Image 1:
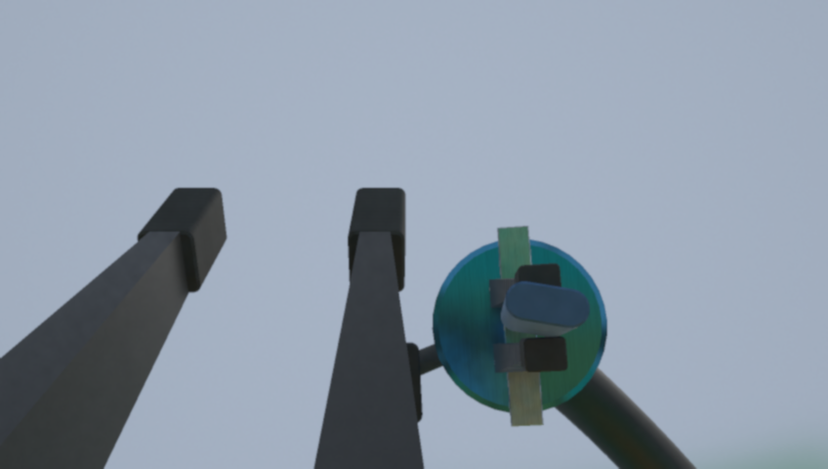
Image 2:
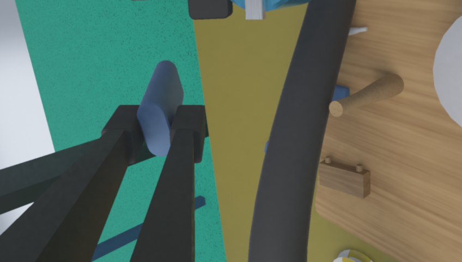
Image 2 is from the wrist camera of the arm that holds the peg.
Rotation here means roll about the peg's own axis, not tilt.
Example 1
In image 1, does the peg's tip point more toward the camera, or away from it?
Toward
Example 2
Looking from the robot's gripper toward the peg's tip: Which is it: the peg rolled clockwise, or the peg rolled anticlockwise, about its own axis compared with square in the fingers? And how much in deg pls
Anticlockwise, 13°
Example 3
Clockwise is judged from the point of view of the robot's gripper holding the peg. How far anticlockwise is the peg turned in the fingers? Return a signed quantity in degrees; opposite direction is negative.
13
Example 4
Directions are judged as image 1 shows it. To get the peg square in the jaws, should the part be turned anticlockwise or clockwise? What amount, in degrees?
Anticlockwise, 13°
